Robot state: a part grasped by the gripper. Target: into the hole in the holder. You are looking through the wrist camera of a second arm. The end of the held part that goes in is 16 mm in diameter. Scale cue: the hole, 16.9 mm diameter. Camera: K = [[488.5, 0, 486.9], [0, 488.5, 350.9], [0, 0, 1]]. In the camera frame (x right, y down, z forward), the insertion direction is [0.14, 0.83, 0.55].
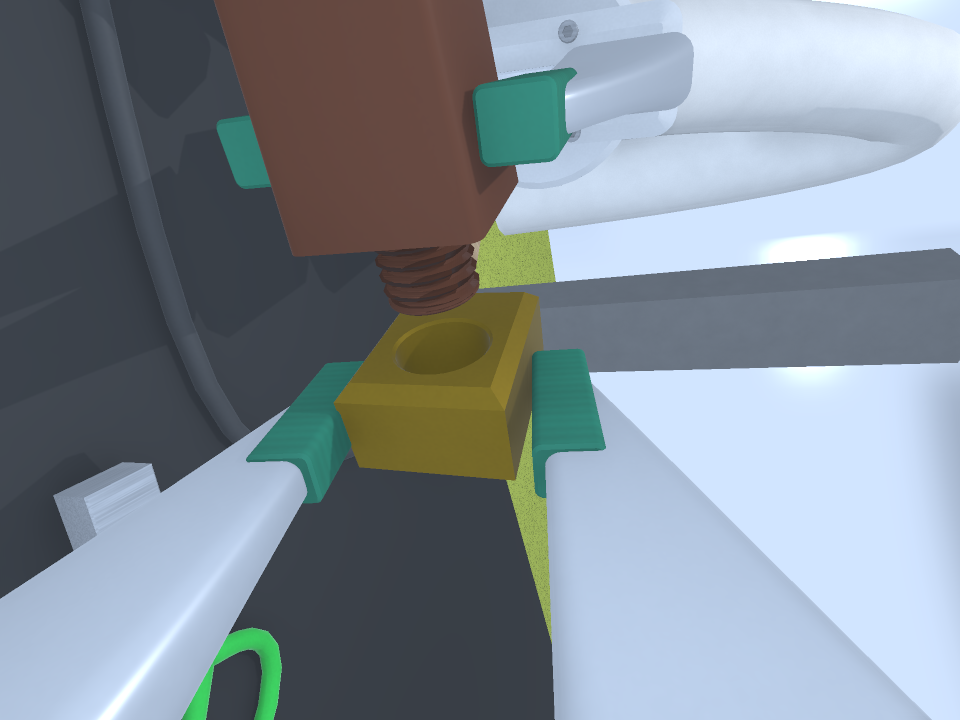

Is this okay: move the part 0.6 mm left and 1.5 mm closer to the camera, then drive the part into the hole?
Yes. It's already straight, so go ahead.
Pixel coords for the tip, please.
(434, 293)
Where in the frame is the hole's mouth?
(442, 343)
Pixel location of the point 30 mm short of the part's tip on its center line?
(385, 96)
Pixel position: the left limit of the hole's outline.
(394, 354)
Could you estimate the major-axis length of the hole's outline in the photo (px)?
96 px
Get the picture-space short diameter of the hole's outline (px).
50 px
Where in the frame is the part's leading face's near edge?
(439, 313)
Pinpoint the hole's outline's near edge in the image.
(447, 370)
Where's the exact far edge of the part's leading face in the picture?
(430, 277)
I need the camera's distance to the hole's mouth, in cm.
8.6 cm
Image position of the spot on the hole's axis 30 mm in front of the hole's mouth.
(402, 167)
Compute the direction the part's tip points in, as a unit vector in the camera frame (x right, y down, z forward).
[0.16, 0.83, 0.54]
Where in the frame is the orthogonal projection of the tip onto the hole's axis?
(431, 298)
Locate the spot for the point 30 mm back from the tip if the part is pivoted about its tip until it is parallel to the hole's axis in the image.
(390, 95)
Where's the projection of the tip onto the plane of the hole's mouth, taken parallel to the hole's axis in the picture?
(444, 338)
